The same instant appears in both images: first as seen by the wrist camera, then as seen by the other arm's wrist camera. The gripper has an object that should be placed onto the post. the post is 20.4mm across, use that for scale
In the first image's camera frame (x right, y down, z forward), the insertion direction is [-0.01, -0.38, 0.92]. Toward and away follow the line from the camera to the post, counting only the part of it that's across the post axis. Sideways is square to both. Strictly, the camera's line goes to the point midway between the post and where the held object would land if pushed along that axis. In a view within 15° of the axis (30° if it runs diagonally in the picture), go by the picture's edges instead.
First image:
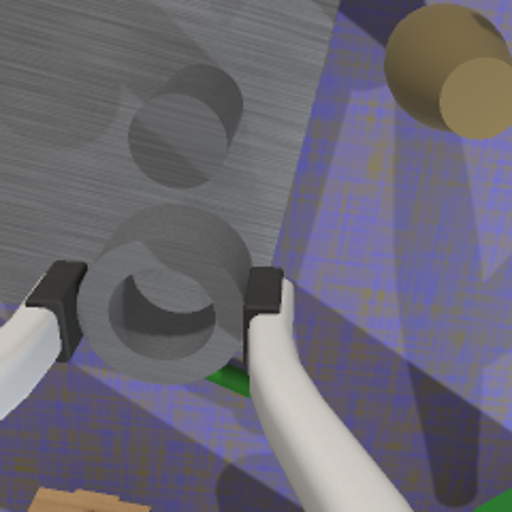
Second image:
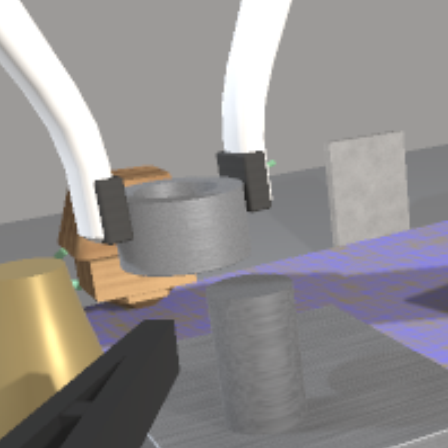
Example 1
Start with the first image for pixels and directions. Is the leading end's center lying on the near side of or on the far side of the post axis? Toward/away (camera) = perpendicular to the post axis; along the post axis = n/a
Far side
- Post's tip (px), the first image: [177, 142]
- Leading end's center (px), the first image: [179, 272]
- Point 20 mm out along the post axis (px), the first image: [156, 174]
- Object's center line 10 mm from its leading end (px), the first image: [170, 294]
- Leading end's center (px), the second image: [187, 258]
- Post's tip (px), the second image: [249, 285]
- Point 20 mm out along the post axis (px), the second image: [238, 203]
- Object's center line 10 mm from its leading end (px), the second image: [181, 220]
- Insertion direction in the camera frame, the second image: [0.05, 0.94, 0.33]
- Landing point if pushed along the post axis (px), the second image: [188, 265]
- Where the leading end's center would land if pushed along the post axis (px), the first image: [181, 268]
